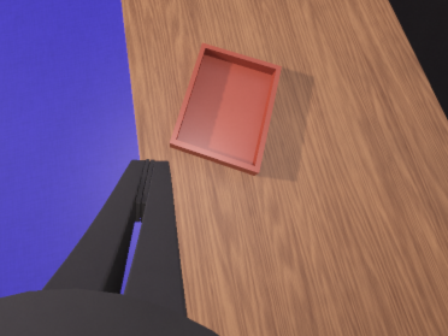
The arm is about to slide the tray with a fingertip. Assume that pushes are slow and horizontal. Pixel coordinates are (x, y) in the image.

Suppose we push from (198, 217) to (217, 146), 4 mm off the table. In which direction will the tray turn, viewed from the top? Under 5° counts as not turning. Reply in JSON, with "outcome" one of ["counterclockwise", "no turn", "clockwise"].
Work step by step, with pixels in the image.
In the image, it goes mostly up.
The center of mass is at (226, 106).
The push's line passes through the center of mass.
Pushing up, through the center of mass, slides it with almost no turn.
Answer: {"outcome": "no turn"}
